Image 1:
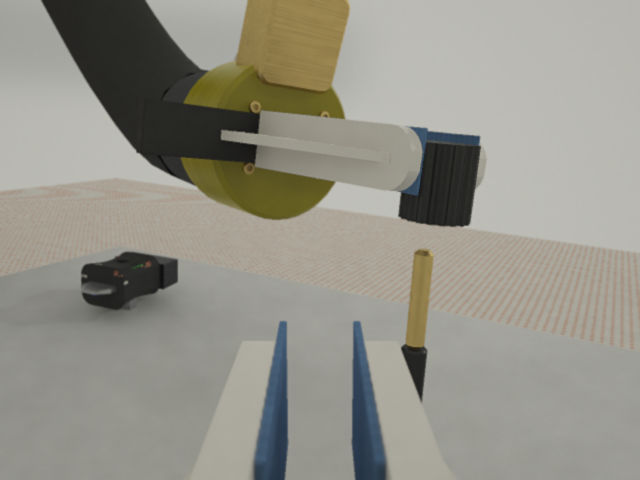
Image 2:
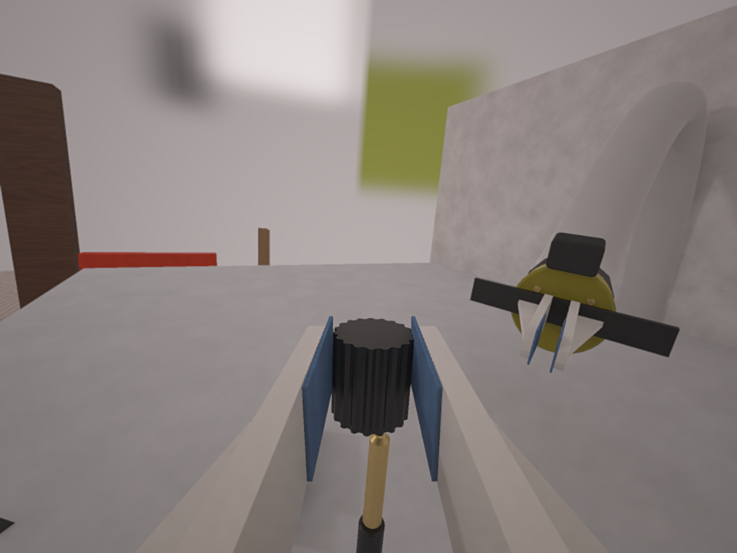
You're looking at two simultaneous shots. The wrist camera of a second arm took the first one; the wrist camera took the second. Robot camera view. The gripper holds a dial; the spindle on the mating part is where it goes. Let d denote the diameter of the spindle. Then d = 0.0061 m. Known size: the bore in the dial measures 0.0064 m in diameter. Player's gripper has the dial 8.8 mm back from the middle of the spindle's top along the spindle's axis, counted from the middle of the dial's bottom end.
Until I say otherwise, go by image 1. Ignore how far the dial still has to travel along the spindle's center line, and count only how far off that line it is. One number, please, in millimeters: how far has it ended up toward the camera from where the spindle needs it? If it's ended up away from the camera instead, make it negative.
-3 mm
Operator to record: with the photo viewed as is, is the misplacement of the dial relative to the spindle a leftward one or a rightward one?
Rightward
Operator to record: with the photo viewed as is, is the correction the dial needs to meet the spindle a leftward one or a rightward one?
Leftward
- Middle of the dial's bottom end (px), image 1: (433,219)
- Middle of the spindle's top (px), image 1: (424,249)
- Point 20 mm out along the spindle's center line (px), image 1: (431,184)
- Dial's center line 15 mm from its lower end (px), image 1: (439,171)
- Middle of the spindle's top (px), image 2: (380,434)
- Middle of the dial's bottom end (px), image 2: (369,409)
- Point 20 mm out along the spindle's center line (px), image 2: (386,372)
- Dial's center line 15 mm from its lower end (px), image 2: (372,360)
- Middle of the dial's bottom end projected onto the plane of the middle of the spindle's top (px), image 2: (367,436)
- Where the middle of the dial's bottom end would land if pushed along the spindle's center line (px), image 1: (430,247)
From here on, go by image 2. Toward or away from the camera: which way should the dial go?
Away from the camera
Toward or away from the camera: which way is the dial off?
Toward the camera
